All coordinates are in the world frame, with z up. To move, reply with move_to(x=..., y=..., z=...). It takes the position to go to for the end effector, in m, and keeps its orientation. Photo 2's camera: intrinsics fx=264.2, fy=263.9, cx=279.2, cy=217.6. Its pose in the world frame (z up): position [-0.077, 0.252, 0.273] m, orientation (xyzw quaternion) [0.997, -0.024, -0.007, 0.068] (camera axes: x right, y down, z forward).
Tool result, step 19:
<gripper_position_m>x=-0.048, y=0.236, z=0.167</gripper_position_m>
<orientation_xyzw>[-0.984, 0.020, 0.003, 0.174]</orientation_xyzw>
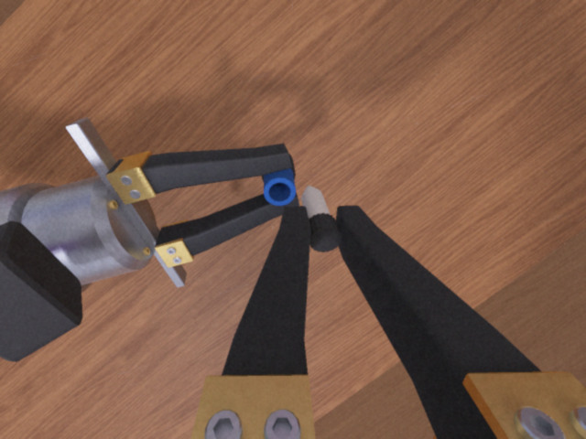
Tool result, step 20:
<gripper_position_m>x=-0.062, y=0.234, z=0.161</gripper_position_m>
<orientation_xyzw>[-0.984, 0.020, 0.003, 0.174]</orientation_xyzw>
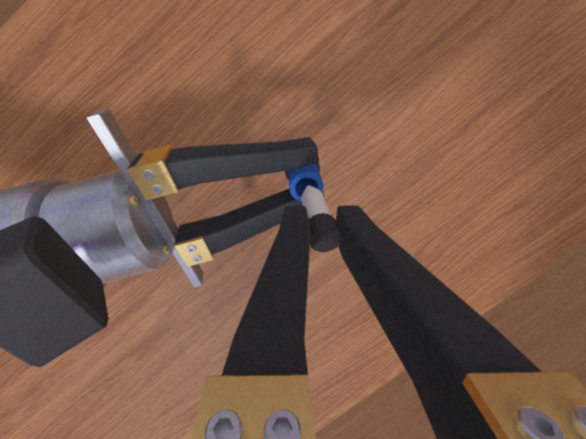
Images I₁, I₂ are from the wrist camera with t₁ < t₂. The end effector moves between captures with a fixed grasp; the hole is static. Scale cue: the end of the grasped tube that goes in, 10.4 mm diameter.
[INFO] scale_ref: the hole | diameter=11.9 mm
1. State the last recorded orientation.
[-0.984, 0.020, 0.003, 0.174]
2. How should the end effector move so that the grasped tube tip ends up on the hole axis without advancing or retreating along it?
move_to(x=-0.063, y=0.233, z=0.160)
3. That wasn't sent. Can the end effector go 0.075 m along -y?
move_to(x=-0.062, y=0.159, z=0.161)
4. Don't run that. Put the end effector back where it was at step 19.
move_to(x=-0.048, y=0.236, z=0.167)
